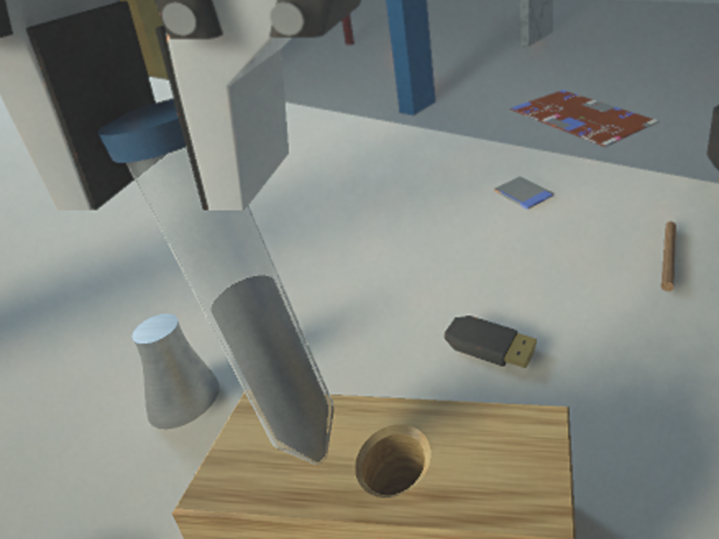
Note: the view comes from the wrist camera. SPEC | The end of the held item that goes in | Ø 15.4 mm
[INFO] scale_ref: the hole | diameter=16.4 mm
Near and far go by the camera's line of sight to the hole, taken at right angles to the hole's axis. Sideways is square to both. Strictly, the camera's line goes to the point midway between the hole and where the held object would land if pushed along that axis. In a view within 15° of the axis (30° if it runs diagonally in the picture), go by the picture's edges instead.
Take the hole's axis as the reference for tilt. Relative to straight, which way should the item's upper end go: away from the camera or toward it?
Its upper end should go toward the camera.
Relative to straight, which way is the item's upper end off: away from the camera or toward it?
Its upper end is off away from the camera.
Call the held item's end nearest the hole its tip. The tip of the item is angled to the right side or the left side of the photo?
It is angled to the right side.
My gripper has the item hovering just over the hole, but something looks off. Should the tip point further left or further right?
Further left.
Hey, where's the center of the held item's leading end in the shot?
x=320, y=457
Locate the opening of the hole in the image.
x=393, y=458
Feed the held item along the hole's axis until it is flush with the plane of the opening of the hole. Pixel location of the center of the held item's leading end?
x=325, y=477
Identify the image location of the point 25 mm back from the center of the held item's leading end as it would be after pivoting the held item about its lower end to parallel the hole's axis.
x=301, y=386
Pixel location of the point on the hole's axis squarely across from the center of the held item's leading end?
x=389, y=438
